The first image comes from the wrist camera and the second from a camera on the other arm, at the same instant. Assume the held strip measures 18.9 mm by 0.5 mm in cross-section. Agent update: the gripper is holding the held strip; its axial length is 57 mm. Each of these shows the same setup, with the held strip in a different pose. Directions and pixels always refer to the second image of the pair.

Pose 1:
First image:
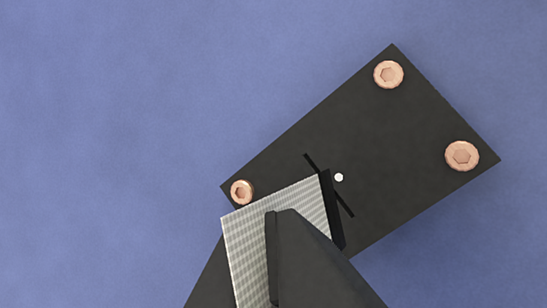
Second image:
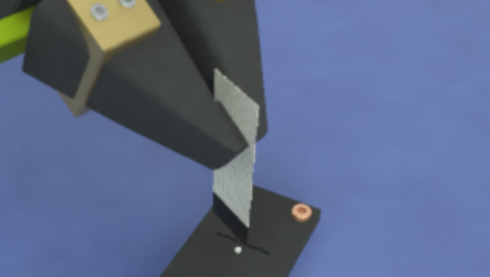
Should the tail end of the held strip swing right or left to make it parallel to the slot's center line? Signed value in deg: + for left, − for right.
2
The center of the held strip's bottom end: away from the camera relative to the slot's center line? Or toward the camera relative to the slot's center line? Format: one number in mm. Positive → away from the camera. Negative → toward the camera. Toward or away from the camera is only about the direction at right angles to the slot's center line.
2.5
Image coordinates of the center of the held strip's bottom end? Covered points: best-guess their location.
(229,228)

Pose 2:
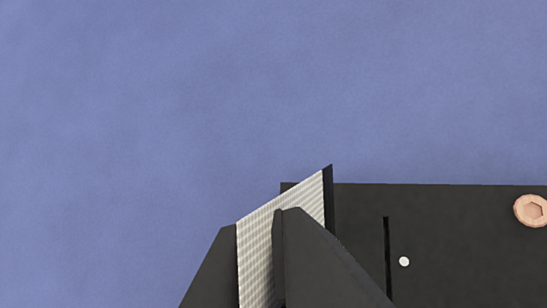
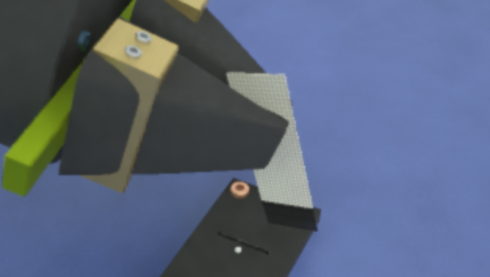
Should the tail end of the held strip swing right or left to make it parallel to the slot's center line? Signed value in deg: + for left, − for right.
-15
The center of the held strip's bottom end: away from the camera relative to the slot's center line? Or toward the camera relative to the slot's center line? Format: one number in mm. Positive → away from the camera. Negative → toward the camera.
6.2
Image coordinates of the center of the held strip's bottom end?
(292,226)

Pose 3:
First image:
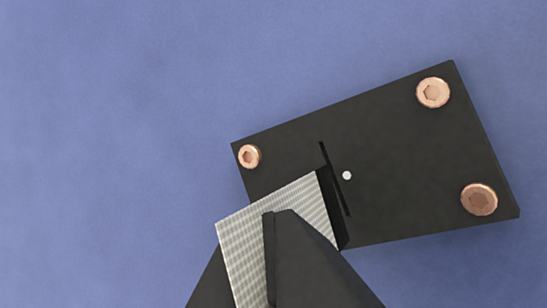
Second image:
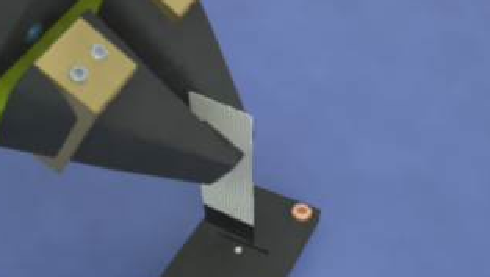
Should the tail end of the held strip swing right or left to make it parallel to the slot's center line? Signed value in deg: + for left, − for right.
-2
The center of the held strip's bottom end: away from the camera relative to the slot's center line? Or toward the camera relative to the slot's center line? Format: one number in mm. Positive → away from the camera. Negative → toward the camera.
2.6
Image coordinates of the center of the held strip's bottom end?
(229,232)
